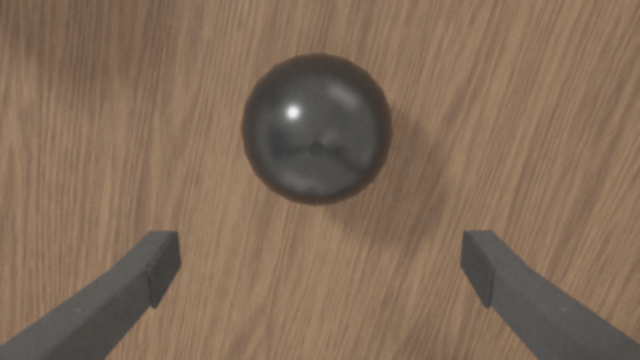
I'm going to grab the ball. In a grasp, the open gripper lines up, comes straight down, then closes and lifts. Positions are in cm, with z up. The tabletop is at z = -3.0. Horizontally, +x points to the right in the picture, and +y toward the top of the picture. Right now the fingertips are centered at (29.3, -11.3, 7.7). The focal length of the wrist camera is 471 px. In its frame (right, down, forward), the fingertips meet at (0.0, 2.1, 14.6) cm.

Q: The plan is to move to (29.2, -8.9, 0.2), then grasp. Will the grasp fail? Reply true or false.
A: false

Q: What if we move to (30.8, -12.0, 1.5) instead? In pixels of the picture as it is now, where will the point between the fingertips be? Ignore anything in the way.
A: (356, 199)

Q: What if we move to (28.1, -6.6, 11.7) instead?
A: (261, 123)
